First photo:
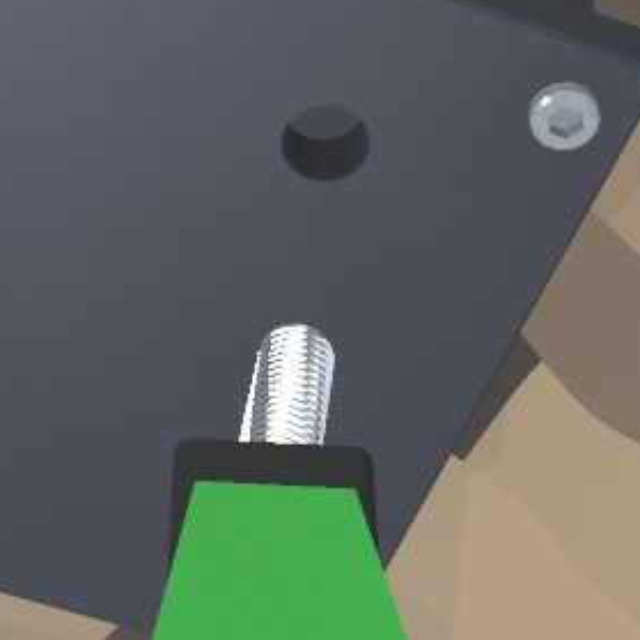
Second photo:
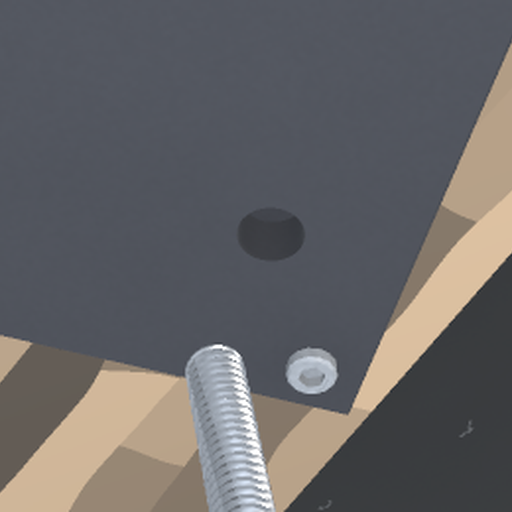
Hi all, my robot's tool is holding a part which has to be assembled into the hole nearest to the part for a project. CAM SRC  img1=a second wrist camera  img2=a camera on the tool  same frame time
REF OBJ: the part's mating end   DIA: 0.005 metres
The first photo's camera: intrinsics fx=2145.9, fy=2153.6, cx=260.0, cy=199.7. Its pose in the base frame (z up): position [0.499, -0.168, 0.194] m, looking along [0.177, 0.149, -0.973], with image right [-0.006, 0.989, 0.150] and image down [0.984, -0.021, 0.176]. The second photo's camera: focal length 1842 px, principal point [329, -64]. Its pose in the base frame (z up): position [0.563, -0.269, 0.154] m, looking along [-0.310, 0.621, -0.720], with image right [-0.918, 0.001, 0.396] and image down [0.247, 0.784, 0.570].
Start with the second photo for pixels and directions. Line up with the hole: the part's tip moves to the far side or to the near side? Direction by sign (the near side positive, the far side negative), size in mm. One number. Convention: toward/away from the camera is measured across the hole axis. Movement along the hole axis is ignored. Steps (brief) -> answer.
The second photo: tip at [214, 367], hole at [270, 234]
The first photo: tip at [296, 355], hole at [325, 143]
Let g be the gap along the axis, d the offset away from the second photo's camera, and s the offset to the right in the second photo
s ≈ -4.3 mm
In the second photo it looks 11.1 mm out along the axis: 0.64 g + 0.77 d + 0.01 s = 11.1
In the first photo it looks -2.5 mm across the axis (right is positive): 0.98 d + 0.19 s = -2.5
Solving: g = 19.5 mm, d = -1.7 mm
So: -1.7
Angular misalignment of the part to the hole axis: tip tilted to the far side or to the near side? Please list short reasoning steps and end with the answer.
If it were straight, the part would be seen about 44° from end-on
It's seen about 38° from end-on
Its tail end leans 44 - 38 = 6° to the near side, so its tip points to the far side
So: far side
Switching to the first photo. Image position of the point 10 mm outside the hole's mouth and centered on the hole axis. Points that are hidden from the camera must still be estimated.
[329, 222]
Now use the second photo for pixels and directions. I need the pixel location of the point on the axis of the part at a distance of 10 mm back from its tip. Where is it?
[229, 445]
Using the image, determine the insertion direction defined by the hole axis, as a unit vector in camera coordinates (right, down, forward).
[0.00, -0.51, 0.86]
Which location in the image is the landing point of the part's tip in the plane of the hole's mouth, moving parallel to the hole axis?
[225, 217]
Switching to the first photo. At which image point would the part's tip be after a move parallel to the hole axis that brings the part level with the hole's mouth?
[293, 191]
